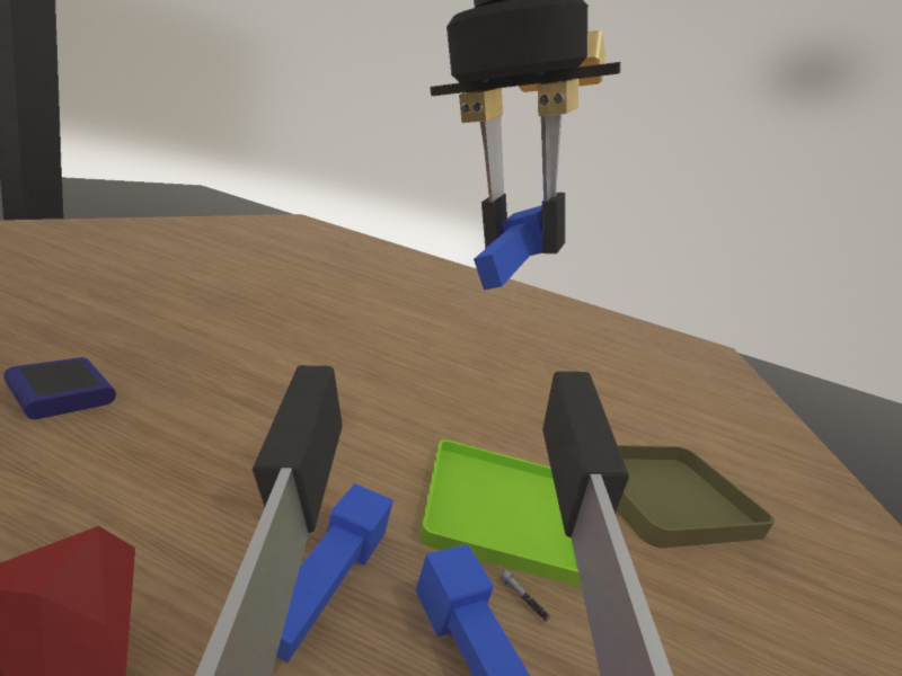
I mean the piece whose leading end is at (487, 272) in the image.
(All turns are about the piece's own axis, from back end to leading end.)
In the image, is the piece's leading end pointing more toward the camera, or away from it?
Toward

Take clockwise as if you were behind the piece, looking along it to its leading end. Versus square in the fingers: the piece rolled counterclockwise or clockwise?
Clockwise

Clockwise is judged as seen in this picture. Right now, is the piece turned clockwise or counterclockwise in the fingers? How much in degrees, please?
15 deg counterclockwise
